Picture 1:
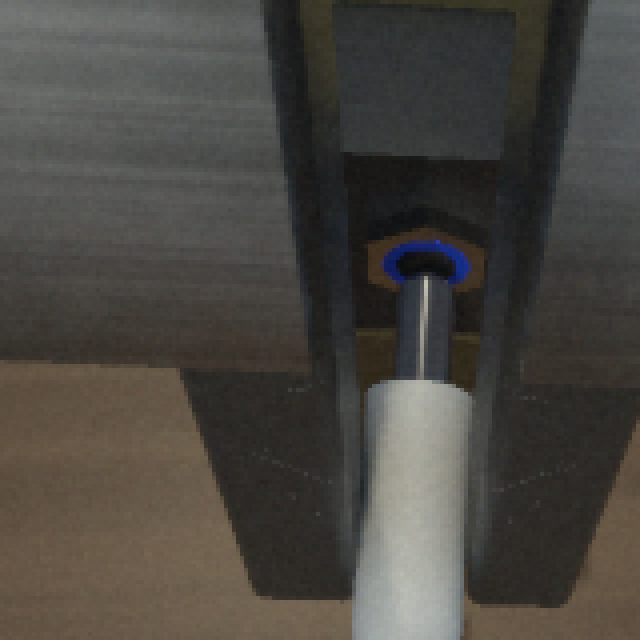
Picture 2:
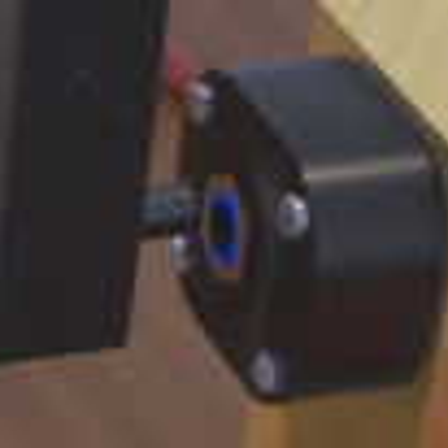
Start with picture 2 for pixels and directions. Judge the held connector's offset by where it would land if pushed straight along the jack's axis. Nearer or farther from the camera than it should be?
nearer

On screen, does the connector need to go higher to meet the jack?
No
